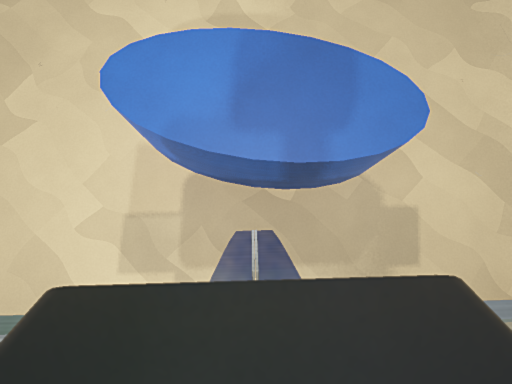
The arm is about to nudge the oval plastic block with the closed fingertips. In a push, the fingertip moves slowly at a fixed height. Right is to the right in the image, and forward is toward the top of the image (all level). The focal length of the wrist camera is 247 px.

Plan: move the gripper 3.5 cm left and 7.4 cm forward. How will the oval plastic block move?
It slides, and turns clockwise by about 35° (seen from above).

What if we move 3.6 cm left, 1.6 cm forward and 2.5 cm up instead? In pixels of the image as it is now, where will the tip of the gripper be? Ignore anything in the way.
(149, 184)

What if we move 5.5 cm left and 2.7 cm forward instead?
(133, 174)
